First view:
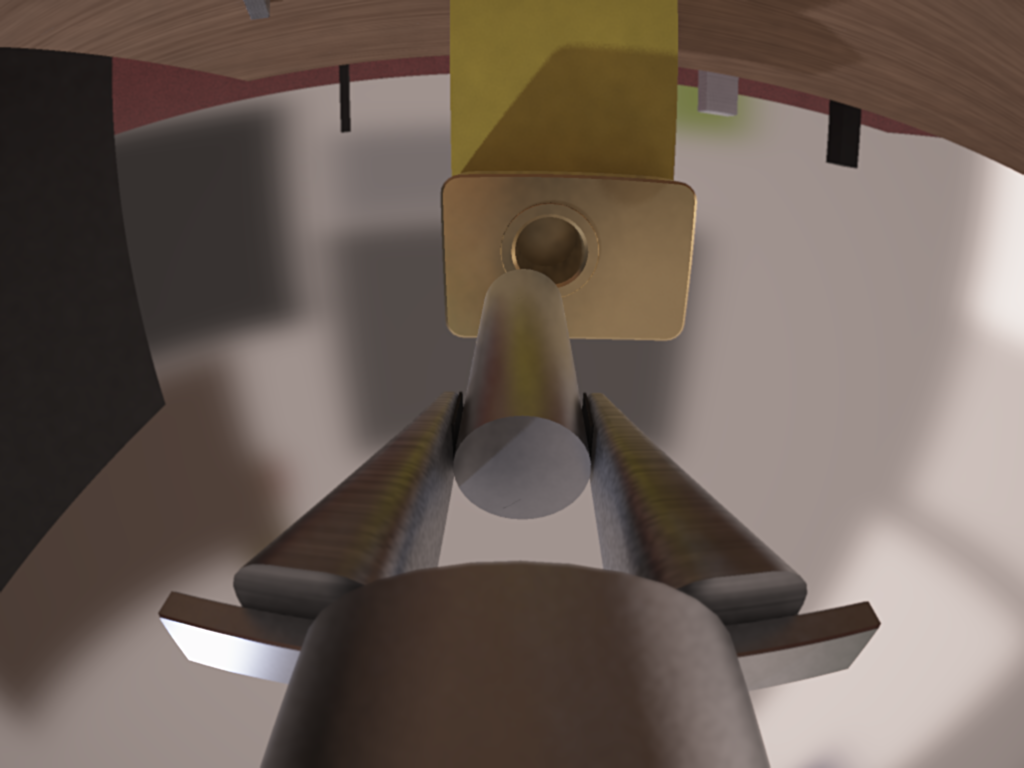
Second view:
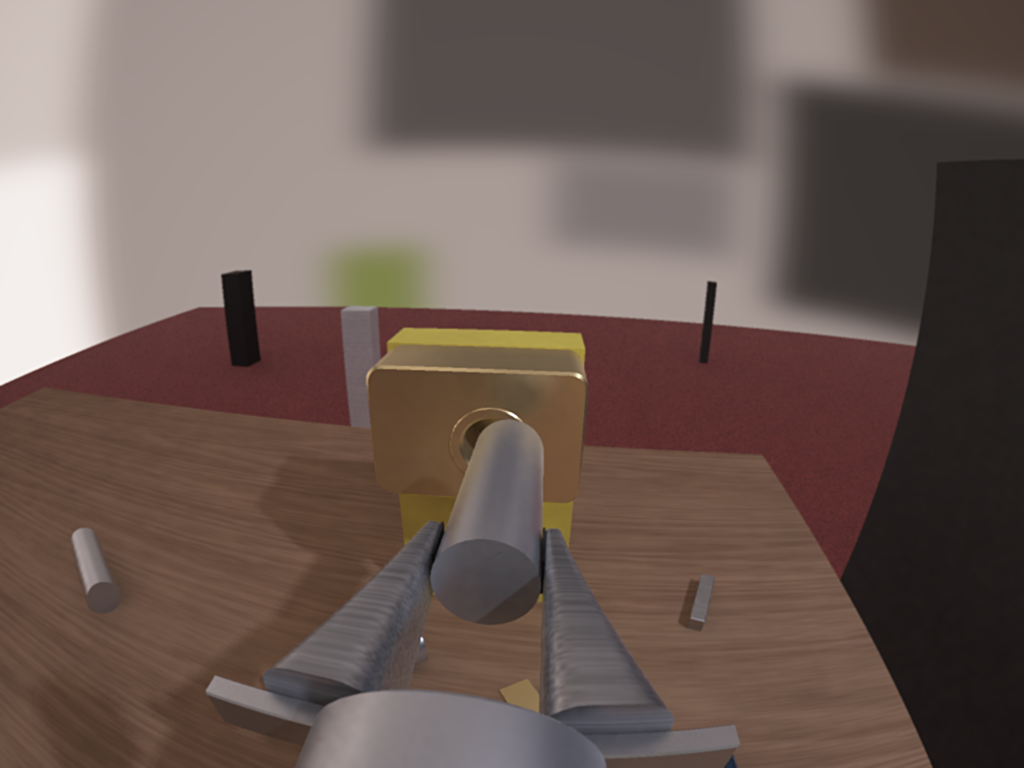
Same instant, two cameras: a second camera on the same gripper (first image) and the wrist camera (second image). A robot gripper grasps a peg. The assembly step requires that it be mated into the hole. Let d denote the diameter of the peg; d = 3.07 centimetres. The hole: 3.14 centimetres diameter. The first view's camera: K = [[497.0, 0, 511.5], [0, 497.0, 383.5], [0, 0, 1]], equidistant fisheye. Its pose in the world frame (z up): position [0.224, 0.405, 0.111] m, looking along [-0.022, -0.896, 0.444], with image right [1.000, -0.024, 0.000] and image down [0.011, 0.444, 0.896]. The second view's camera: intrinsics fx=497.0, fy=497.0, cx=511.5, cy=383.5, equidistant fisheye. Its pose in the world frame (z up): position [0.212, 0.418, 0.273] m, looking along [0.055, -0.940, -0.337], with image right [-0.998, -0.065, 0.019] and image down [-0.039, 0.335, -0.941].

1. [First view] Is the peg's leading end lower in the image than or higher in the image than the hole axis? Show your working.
Tip at (523, 306), hole at (550, 252)
Gap along the axis ≈ 33.5 mm
Pushed straight in, it lands at (523, 284)
Its miss has a component of 32.8 px down in the image
Scale that way ≈ 2.15 px/mm
Offset = 32.8 / 2.15 = 15.3 mm
Final answer: lower
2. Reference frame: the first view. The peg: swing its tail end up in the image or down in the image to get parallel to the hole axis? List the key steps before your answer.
Tip at (523, 306)
50 mm back along its center line: (522, 369)
If it were straight, that would be at (522, 356)
The difference has a component of 12.6 px down in the image
At about 3.06 px/mm, that's 12.6 / 3.06 = 4.1 mm
Its tail end leans asin(4.1 / 50) = 5° that way, so its tip points up in the image
Final answer: up
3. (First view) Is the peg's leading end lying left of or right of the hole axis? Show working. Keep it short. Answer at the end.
Tip at (523, 306), hole at (550, 252)
Gap along the axis ≈ 33.5 mm
Pushed straight in, it lands at (523, 284)
Its miss has a component of 25.9 px left
Scale that way ≈ 2.23 px/mm
Offset = 25.9 / 2.23 = 11.6 mm
Final answer: left
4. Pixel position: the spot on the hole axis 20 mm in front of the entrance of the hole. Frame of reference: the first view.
(552, 261)
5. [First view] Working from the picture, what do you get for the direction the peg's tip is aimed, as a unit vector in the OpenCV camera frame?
[0.02, -0.52, 0.86]
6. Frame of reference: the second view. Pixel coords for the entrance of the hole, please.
(491, 447)
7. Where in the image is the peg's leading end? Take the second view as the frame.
(509, 451)
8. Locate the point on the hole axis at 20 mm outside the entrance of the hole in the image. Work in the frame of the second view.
(487, 465)
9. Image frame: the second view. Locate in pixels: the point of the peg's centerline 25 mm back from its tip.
(505, 475)
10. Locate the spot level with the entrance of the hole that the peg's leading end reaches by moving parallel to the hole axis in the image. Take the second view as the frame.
(514, 421)
